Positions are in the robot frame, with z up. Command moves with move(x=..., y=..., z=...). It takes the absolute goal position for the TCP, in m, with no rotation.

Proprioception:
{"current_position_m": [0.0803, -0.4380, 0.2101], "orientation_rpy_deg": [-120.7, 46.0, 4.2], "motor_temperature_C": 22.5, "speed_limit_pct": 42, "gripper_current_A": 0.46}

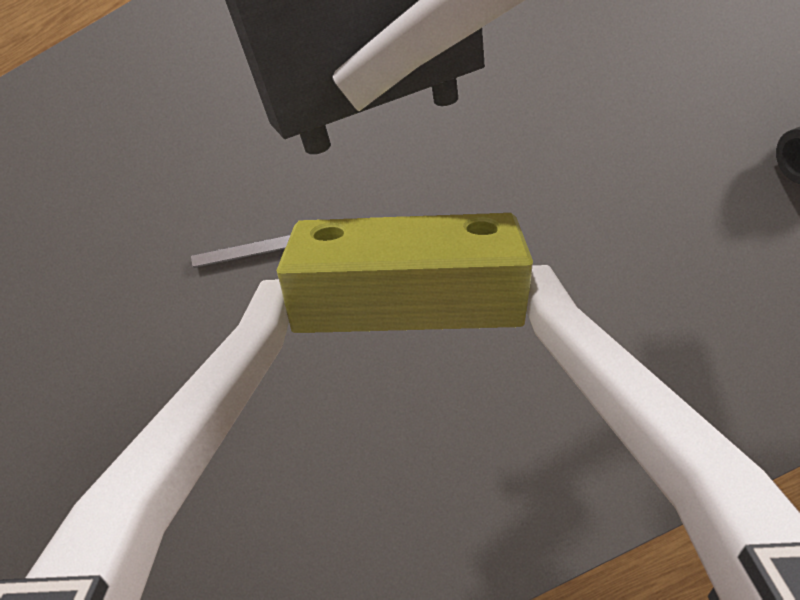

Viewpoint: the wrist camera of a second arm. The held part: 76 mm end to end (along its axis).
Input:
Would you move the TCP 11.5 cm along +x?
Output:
move(x=0.1953, y=-0.4380, z=0.2101)
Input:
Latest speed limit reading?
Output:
42%
